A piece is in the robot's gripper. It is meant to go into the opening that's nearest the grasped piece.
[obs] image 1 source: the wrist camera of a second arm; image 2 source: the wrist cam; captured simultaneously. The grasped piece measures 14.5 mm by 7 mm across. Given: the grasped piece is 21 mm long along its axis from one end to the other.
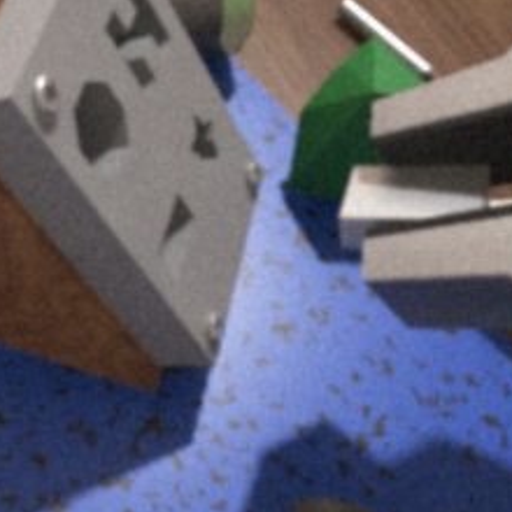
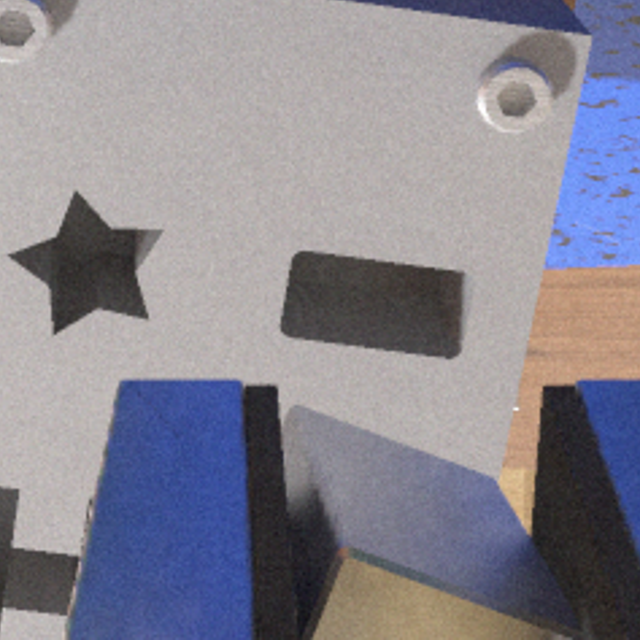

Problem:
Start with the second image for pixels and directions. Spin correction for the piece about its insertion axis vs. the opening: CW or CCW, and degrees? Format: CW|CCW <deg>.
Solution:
CCW 13

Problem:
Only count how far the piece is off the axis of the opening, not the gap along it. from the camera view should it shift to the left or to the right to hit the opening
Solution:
to the right

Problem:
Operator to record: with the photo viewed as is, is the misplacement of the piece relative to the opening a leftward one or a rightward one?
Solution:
Leftward

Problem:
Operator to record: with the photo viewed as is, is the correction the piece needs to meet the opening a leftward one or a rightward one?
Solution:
Rightward

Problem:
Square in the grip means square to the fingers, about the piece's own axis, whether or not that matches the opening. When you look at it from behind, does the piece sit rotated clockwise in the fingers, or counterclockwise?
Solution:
clockwise

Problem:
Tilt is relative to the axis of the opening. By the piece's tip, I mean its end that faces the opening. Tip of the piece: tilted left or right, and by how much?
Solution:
Left by 5°

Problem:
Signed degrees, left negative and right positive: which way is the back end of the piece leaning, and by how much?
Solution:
+5°

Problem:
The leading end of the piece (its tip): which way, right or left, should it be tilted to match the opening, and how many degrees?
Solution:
Right, 5°

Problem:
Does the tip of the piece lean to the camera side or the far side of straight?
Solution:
It leans to the far side, by 9°.

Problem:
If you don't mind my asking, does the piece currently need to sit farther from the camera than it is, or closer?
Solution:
farther

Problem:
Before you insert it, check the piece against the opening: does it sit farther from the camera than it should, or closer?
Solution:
Closer

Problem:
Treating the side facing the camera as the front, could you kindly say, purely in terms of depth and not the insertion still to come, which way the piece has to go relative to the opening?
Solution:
Toward the back
